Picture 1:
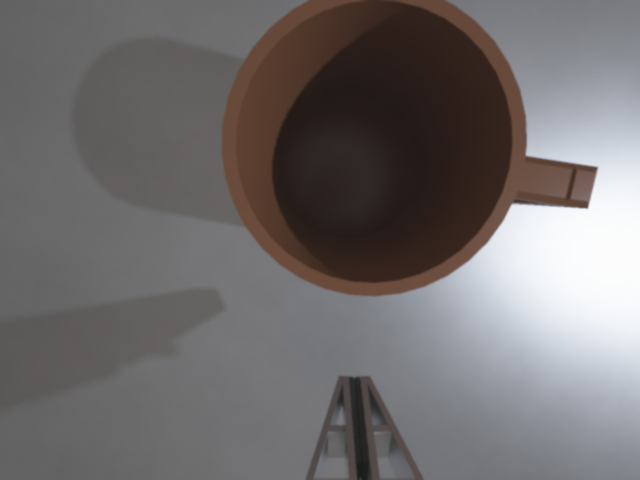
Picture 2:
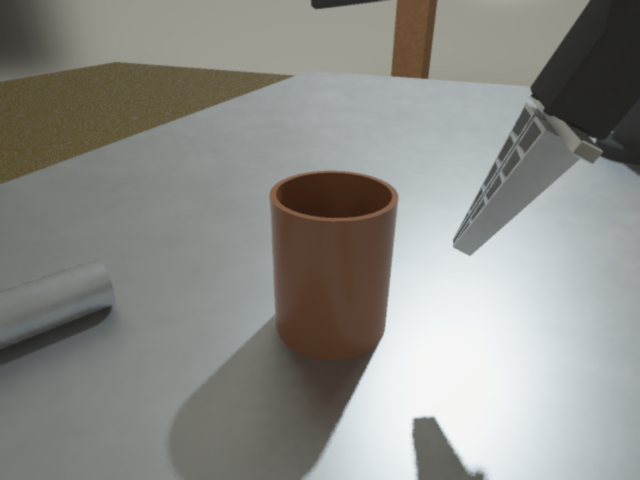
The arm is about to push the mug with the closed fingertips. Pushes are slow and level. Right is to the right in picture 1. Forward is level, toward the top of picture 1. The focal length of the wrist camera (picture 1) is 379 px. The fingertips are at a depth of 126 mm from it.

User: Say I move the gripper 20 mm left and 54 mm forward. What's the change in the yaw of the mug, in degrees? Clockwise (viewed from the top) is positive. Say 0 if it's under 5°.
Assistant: 21

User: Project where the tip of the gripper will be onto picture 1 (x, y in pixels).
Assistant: (290, 224)

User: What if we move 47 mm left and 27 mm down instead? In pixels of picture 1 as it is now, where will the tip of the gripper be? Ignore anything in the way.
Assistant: (231, 352)

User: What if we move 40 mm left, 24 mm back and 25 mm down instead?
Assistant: (249, 412)
